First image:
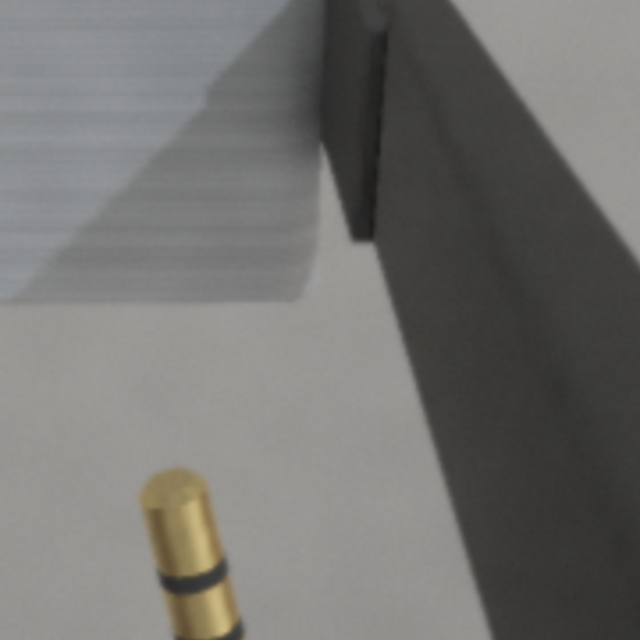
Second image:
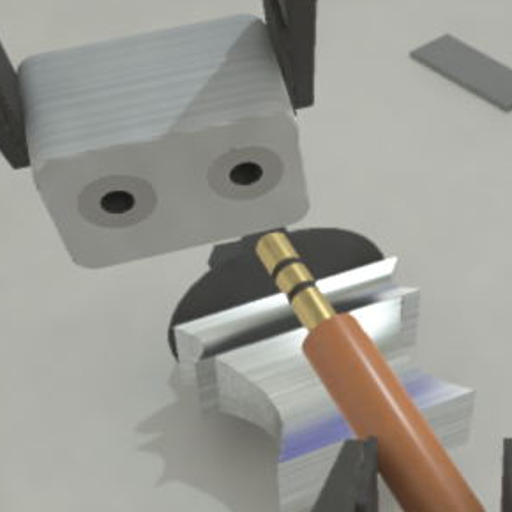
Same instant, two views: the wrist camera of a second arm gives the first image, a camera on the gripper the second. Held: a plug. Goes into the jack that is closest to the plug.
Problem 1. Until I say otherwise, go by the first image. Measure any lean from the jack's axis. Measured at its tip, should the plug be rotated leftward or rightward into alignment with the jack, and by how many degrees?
Rightward, 14°

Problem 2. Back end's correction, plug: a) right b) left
b

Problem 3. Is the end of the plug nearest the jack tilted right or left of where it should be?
left

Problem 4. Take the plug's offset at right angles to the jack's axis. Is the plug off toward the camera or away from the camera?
toward the camera
